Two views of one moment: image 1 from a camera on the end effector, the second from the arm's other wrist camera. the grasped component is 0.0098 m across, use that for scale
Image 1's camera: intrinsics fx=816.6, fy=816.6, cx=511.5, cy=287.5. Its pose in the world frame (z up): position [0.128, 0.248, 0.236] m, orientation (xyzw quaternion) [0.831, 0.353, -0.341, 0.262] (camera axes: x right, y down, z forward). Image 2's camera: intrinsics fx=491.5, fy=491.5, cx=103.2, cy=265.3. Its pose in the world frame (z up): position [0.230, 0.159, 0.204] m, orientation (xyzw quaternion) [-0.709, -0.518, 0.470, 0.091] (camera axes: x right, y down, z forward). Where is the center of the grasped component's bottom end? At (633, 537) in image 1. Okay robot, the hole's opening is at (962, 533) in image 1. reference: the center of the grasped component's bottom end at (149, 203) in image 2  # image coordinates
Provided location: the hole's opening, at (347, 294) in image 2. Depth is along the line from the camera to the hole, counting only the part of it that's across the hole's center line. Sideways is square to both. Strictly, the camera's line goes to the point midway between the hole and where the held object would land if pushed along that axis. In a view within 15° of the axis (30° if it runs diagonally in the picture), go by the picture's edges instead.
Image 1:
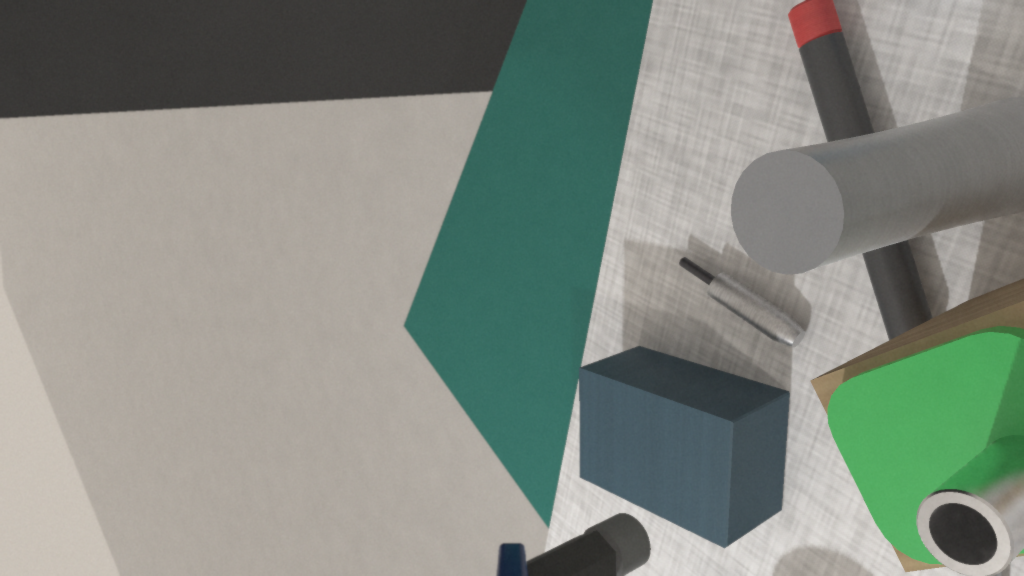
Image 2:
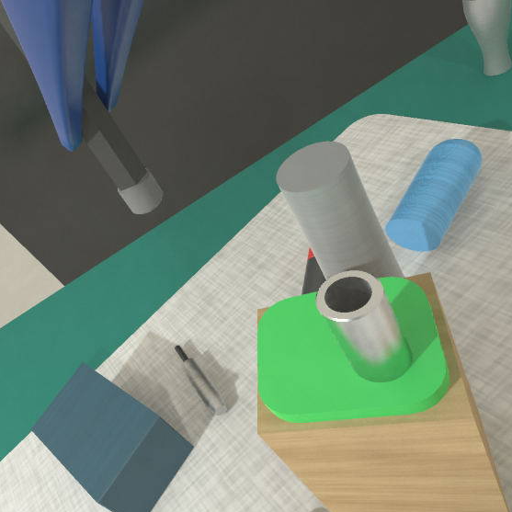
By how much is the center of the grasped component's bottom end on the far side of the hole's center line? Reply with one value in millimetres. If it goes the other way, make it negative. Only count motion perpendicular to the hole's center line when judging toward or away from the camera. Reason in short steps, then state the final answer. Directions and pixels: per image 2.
Image 2: leading end at (149, 203), hole at (347, 294)
Image 1: leading end at (633, 537), hole at (962, 533)
Let g be the gap along the axis, d the offset away from image 2's camera, and s the offset to the right in image 2
s ≈ -28.7 mm
In image 2 it looks 41.7 mm out along the axis: 0.64 g + 0.76 d + 0.13 s = 41.7
In image 1 it looks -34.8 mm across the axis (down is positive): -1.0 d + 0.07 s = -34.8
Solving: g = 32.0 mm, d = 32.8 mm
Answer: 32.8
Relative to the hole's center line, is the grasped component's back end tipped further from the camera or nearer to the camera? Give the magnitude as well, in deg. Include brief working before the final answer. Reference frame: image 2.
Leading end at (149, 203)
30 mm back along its center line: (87, 113)
If it were straight, that would be at (83, 117)
The difference has a component of 1.0 px further from the camera
At about 1.47 px/mm, that's 1.0 / 1.47 = 0.7 mm
Its back end leans asin(0.7 / 30) = 1° that way, so its leading end points nearer to the camera
Answer: further, 1°
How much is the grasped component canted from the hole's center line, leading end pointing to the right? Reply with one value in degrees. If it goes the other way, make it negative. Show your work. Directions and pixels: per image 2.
Leading end at (149, 203)
30 mm back along its center line: (87, 113)
If it were straight, that would be at (83, 117)
The difference has a component of 5.2 px to the right
At about 4.2 px/mm, that's 5.2 / 4.2 = 1.2 mm
Its back end leans asin(1.2 / 30) = 2° that way, so its leading end points to the left
Answer: -2
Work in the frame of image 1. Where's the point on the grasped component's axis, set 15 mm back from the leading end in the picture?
(575, 568)
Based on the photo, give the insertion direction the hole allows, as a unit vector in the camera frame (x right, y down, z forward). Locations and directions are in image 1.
[0.75, -0.19, 0.63]
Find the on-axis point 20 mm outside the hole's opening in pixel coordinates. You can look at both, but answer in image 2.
(319, 240)
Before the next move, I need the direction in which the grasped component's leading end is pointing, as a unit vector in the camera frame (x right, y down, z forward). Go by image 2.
[0.54, 0.65, 0.53]
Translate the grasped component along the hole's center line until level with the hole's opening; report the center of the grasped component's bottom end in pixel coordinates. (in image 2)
(203, 275)
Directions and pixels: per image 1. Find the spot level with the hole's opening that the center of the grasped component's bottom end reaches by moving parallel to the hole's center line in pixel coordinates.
(735, 477)
